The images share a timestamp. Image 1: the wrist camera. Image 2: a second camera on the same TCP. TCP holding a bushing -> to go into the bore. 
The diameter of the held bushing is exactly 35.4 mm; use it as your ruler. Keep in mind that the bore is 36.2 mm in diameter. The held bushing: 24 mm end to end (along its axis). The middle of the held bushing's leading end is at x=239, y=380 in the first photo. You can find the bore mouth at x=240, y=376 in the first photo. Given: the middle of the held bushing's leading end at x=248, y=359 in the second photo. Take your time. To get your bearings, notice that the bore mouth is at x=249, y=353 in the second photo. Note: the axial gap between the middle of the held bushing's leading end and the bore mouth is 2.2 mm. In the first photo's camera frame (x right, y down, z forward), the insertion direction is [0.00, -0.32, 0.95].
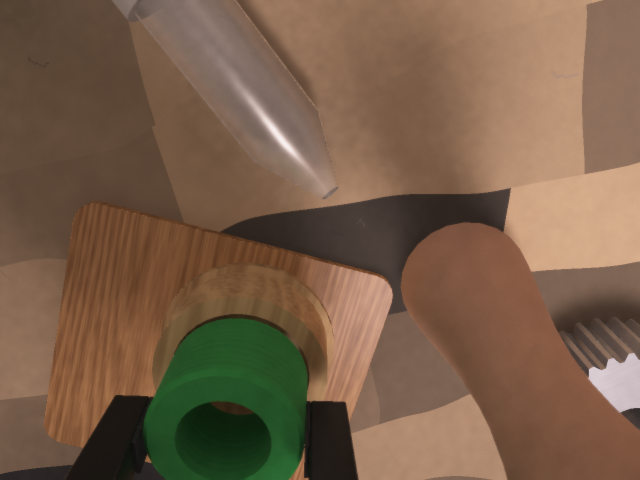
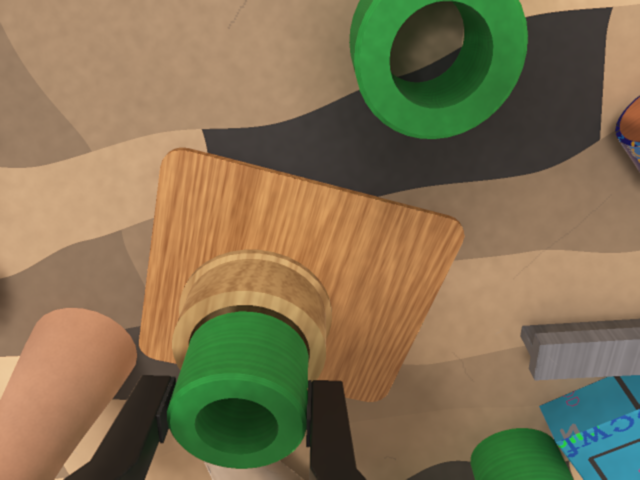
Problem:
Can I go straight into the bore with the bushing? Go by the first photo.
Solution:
Yes. It's lined up and straight, so slide it straight in.
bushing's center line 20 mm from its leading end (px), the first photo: x=226, y=430
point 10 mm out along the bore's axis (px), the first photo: x=234, y=399
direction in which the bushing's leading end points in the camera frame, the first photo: [0.01, -0.33, 0.95]
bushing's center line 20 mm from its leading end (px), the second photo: x=239, y=413
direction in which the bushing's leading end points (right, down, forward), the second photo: [0.00, -0.50, 0.86]
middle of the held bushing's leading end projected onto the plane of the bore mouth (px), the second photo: x=249, y=353
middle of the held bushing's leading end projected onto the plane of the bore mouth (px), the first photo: x=240, y=375
